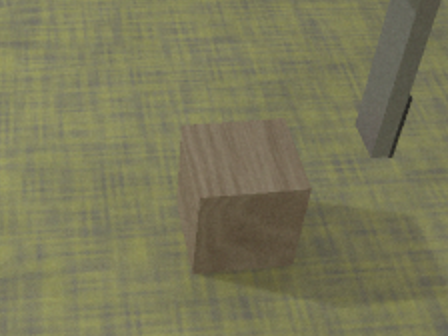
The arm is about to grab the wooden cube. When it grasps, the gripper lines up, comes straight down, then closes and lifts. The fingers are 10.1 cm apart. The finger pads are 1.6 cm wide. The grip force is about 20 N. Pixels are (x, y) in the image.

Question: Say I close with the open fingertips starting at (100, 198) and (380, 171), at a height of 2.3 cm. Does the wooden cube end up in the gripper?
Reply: Yes
